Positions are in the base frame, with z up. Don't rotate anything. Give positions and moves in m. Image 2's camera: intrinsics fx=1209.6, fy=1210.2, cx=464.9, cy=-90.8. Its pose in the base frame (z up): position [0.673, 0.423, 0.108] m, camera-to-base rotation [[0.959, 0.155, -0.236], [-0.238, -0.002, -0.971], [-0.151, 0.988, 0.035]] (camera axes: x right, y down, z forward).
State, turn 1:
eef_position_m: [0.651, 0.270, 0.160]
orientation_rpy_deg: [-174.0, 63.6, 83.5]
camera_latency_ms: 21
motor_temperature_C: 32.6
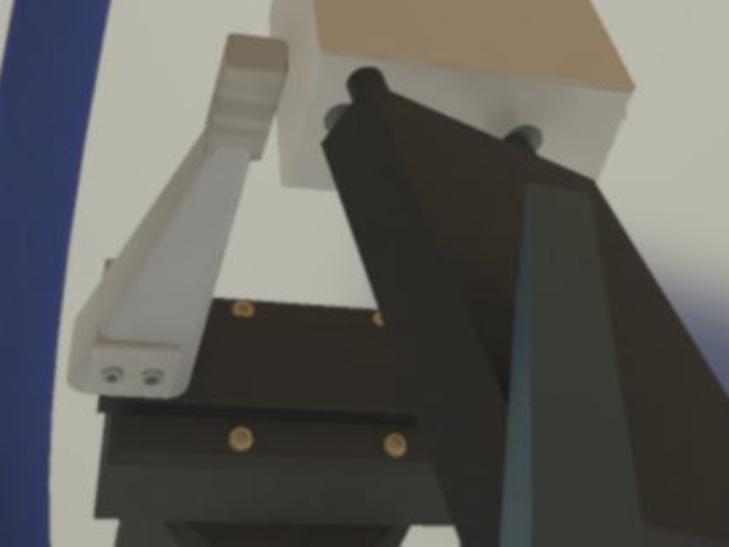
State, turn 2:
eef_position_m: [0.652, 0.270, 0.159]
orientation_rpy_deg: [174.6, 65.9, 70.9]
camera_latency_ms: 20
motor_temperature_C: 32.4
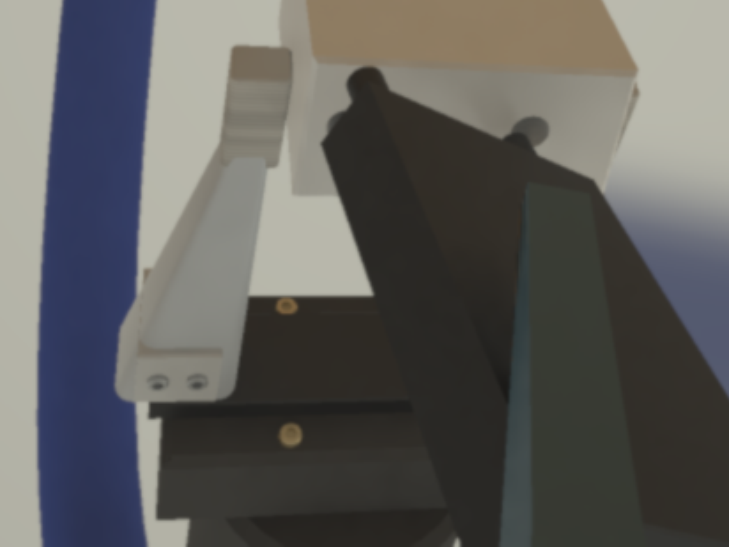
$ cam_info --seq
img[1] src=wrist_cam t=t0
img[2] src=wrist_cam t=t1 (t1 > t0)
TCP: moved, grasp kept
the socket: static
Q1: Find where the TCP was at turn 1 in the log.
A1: [0.651, 0.270, 0.160]
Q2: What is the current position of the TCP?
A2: [0.652, 0.270, 0.159]
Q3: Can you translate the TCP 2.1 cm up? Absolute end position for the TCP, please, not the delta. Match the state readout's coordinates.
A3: [0.652, 0.270, 0.180]
